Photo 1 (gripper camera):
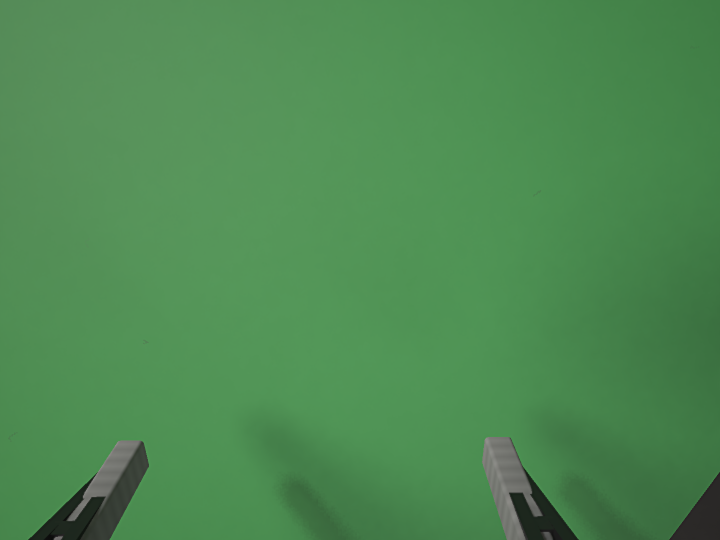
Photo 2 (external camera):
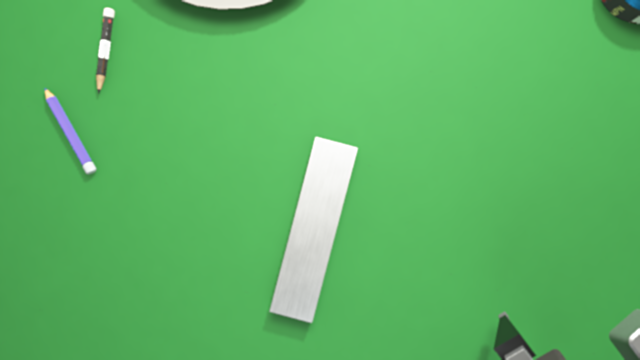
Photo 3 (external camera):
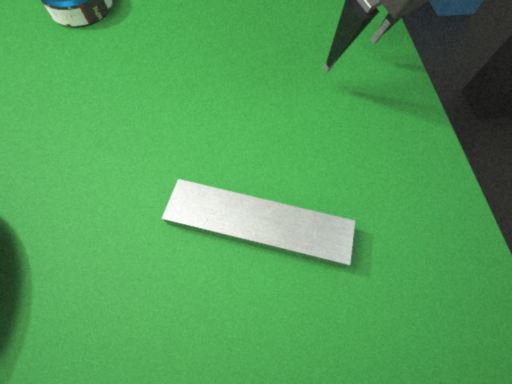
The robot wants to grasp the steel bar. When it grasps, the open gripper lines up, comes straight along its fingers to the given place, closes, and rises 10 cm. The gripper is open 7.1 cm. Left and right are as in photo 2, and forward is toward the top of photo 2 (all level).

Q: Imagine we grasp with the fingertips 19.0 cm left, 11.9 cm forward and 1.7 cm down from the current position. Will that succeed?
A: No.
